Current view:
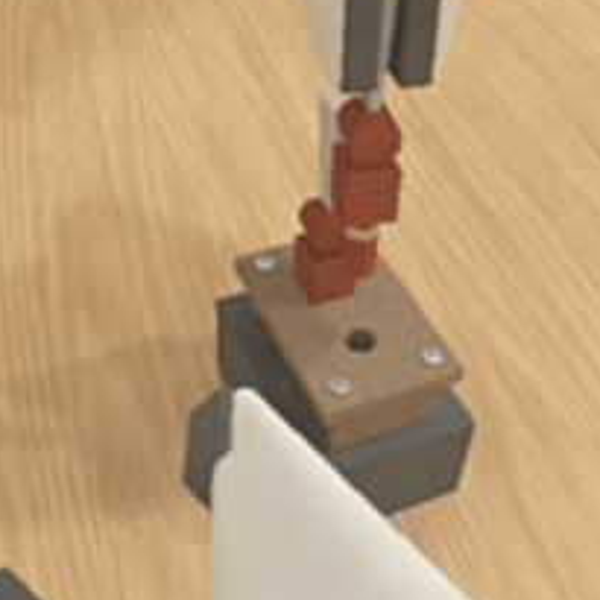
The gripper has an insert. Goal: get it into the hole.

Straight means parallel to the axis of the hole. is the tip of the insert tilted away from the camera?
no
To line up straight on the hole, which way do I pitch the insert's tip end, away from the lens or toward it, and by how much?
Away from the lens, 2°
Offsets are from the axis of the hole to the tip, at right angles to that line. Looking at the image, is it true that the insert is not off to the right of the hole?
Yes
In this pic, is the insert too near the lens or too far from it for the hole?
Too far
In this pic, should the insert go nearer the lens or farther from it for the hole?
Nearer
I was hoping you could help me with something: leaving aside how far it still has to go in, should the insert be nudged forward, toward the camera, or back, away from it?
forward
